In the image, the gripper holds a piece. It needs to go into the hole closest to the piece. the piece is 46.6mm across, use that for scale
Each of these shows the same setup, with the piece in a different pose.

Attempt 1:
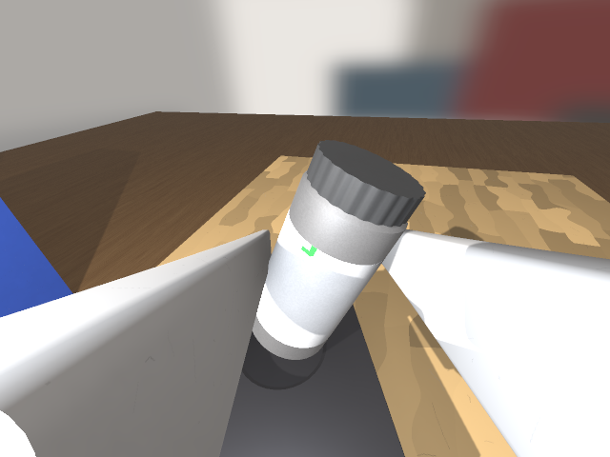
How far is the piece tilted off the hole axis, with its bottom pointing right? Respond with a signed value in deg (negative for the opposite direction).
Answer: -22
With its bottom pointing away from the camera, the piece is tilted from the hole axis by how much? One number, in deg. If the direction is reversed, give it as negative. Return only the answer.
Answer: 4
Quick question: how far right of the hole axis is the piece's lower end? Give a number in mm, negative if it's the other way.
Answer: 5
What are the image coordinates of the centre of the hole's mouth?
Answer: (281, 342)
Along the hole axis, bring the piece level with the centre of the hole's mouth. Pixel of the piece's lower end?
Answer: (289, 334)
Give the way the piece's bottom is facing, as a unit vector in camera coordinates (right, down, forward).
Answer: [-0.35, 0.77, 0.53]

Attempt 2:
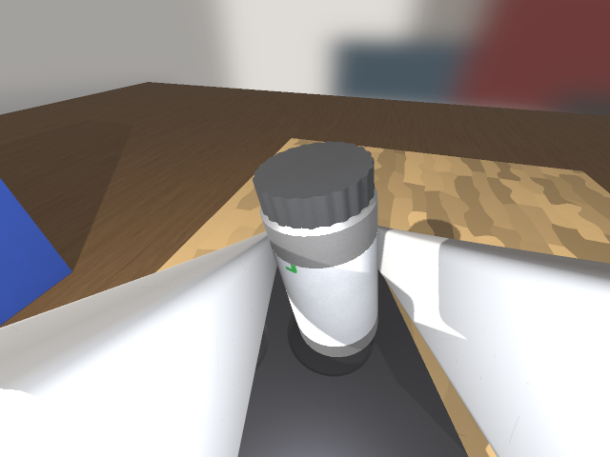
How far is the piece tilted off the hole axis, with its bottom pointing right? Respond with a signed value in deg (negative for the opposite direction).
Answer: 10
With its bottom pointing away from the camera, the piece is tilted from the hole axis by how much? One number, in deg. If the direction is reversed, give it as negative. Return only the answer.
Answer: 3
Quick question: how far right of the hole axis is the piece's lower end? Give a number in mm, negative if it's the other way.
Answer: 3
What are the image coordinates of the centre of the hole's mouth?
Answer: (330, 331)
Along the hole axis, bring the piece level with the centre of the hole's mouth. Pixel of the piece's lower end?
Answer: (336, 328)
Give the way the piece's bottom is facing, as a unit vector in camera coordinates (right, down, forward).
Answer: [0.17, 0.77, 0.61]

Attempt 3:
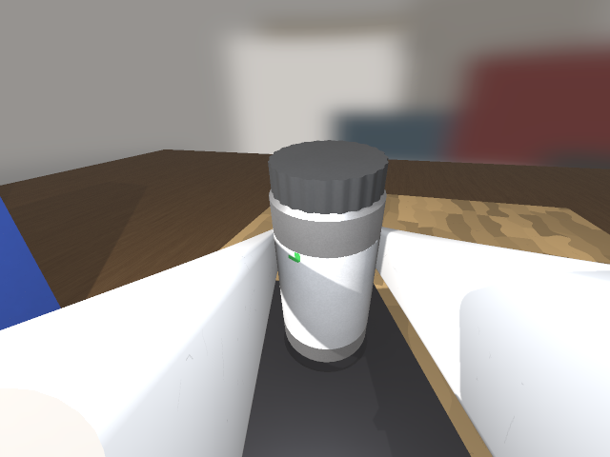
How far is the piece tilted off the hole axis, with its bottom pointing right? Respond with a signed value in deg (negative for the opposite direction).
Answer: 0
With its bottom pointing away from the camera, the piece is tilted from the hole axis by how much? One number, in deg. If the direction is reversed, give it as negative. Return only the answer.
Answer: 8
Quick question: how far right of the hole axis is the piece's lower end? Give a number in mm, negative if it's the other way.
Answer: 0
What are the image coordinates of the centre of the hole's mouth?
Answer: (325, 334)
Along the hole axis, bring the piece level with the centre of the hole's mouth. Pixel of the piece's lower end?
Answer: (324, 344)
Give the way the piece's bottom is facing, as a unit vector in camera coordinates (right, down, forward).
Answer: [0.03, 0.83, 0.56]
